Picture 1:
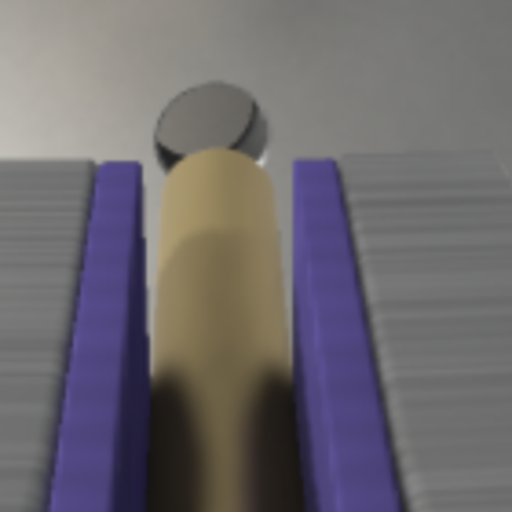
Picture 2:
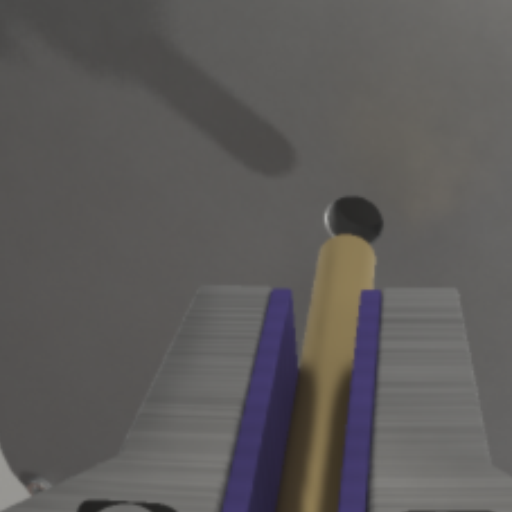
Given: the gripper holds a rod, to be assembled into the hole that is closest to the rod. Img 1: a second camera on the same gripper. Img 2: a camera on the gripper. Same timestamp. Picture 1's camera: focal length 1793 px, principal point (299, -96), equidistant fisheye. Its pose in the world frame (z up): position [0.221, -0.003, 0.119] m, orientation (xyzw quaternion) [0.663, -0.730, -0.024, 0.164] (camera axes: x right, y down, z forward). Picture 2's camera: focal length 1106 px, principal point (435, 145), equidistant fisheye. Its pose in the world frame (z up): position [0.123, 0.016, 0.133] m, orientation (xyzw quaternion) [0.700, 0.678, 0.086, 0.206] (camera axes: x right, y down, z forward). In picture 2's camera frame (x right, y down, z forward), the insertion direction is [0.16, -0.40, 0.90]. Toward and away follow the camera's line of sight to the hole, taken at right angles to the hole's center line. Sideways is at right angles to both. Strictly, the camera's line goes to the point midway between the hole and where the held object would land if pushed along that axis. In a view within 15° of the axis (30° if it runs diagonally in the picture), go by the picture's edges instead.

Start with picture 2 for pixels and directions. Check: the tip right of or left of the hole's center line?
right
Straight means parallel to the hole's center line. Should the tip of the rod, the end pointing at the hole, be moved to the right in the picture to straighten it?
Yes
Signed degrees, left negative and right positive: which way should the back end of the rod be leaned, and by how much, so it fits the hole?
-9°
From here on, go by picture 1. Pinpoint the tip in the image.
(218, 201)
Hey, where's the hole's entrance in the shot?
(213, 138)
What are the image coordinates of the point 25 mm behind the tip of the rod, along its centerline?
(223, 444)
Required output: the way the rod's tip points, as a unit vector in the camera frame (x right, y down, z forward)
[-0.05, -0.24, 0.97]
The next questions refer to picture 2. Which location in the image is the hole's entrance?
(354, 222)
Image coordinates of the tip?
(346, 259)
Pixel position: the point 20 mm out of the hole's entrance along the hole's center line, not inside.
(308, 316)
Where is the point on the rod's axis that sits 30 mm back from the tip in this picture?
(322, 442)
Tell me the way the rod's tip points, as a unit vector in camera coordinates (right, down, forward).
[0.00, -0.43, 0.90]
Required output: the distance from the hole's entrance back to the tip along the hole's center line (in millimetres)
8.5 mm
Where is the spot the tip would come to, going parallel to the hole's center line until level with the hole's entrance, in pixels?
(363, 222)
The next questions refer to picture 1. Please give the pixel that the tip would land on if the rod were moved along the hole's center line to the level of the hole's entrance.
(193, 141)
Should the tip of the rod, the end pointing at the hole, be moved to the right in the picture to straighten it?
No
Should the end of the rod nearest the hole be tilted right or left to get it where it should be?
left
